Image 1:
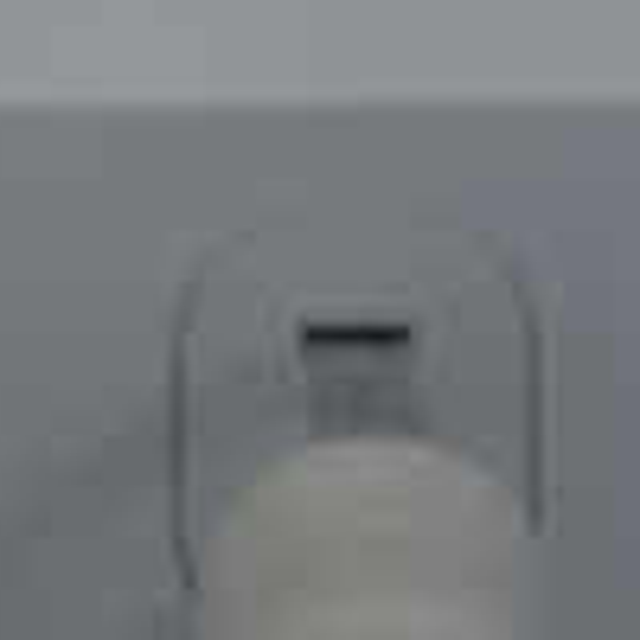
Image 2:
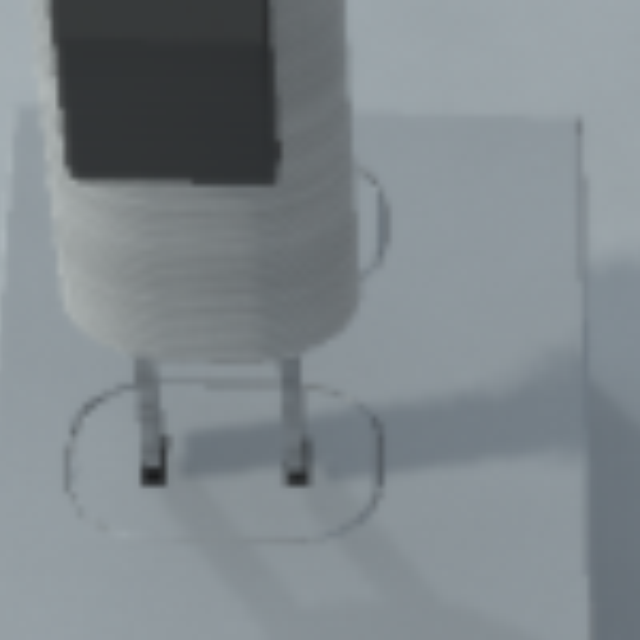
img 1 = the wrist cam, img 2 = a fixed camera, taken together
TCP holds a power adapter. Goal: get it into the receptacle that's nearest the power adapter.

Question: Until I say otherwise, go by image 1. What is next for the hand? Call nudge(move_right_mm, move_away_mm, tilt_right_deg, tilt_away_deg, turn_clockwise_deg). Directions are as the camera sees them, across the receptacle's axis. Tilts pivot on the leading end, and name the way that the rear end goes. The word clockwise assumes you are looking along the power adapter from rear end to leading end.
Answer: nudge(0.0, 0.0, 0, 0, 0)
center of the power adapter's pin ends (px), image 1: (357, 456)
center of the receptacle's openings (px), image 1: (356, 442)
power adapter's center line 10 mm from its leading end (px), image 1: (367, 578)
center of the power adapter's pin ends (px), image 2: (225, 449)
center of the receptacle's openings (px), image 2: (226, 461)
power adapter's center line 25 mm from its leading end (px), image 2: (205, 215)
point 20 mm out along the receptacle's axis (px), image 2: (210, 276)
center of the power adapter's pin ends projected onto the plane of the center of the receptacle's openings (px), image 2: (226, 460)
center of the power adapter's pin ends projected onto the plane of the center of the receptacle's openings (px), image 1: (356, 442)
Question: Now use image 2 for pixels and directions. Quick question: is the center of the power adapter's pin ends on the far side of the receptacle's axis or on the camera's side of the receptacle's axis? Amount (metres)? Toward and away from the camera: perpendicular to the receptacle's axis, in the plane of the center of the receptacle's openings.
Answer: 0.000 m
